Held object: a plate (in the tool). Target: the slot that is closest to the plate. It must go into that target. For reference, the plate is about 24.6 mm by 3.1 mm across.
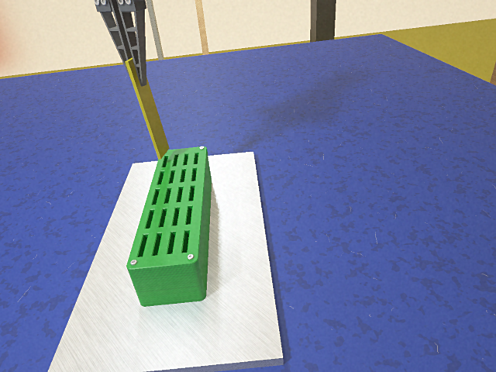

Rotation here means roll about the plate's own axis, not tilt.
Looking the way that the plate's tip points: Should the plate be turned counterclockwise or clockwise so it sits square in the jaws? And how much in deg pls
Clockwise, 17°
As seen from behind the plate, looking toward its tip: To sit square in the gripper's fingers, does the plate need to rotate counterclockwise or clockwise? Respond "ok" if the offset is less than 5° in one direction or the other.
Clockwise
